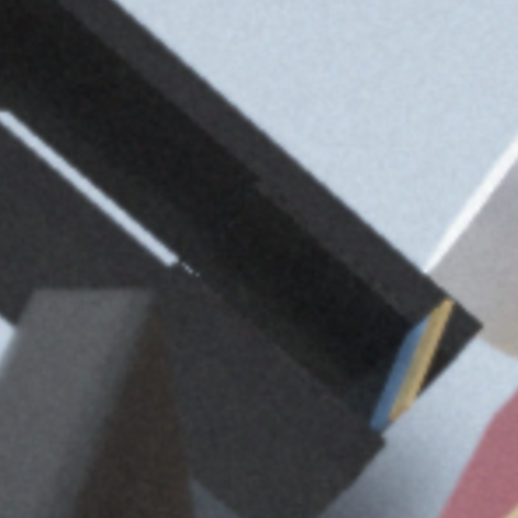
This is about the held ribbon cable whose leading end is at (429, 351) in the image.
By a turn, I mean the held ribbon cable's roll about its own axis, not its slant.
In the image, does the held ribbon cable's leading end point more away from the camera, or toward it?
Toward

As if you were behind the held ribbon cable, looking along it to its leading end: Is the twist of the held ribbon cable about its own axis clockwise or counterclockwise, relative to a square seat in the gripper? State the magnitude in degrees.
16° clockwise
